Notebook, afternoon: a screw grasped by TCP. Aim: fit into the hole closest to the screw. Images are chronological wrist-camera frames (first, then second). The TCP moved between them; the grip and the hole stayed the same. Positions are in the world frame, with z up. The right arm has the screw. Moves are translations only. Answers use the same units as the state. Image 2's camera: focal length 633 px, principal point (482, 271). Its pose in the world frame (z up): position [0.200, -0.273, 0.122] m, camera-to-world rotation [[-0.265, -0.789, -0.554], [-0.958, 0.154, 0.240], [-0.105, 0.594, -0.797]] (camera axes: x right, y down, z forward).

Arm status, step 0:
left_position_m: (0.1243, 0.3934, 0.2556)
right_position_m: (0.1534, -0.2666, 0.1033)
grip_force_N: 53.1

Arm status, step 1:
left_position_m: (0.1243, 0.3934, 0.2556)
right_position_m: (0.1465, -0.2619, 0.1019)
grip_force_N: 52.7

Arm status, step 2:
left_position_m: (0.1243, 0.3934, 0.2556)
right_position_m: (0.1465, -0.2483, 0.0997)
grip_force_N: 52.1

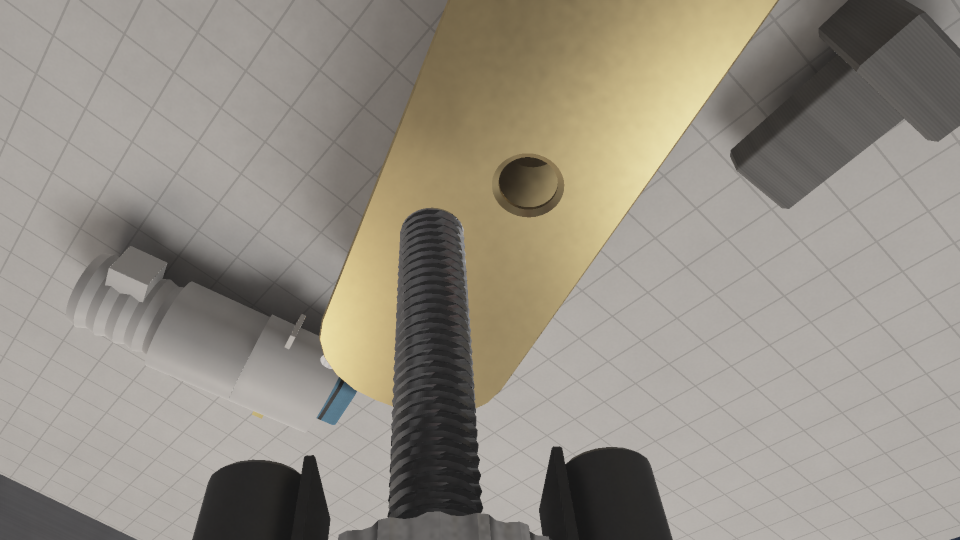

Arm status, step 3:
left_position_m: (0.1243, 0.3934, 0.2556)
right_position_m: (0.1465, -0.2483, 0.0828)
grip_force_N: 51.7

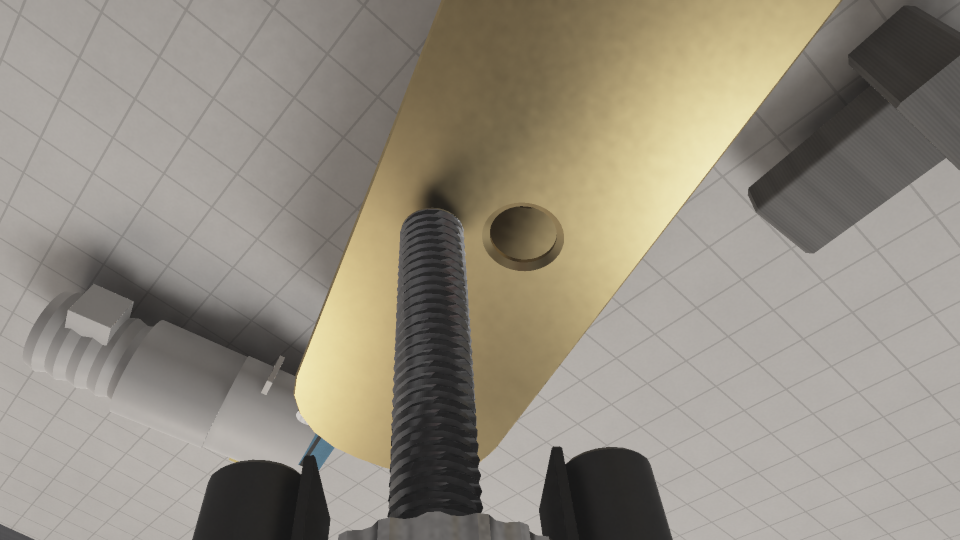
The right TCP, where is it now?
(0.1465, -0.2483, 0.0828)
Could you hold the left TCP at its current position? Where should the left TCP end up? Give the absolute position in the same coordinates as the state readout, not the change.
(0.1243, 0.3934, 0.2556)
